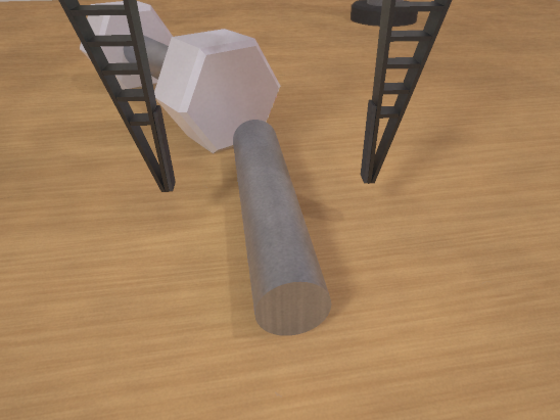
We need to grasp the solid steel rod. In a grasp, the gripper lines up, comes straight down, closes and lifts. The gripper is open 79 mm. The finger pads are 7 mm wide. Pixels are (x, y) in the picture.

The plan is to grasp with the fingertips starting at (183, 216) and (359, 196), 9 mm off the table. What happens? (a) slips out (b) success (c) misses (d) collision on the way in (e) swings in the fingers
b
